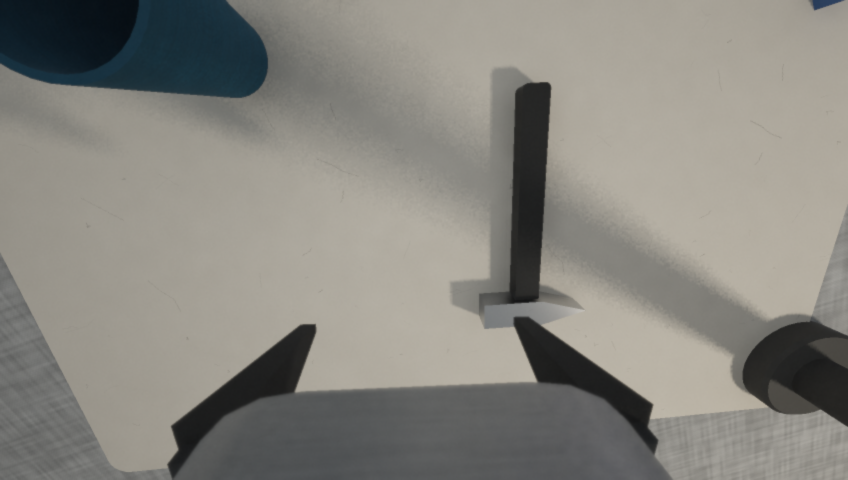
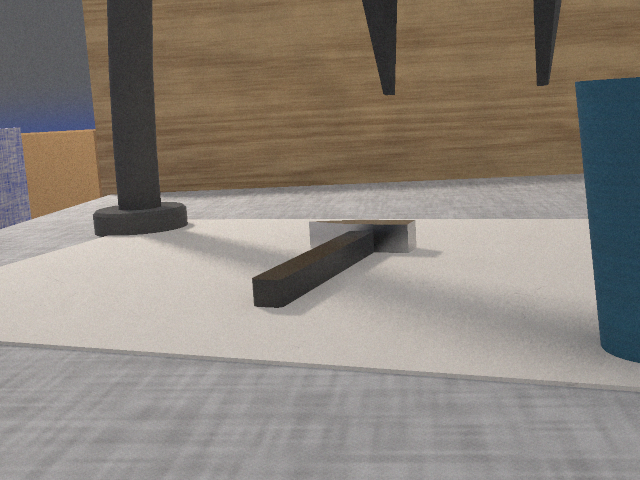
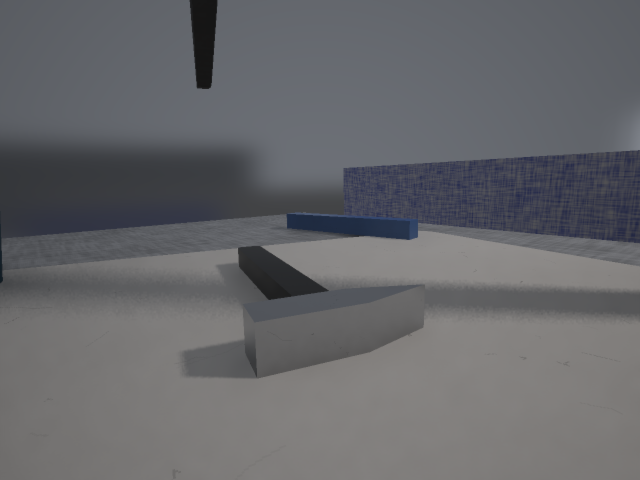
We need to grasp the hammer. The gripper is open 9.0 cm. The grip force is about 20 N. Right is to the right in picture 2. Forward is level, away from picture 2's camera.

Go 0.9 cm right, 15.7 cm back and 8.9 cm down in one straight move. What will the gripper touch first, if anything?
The cup
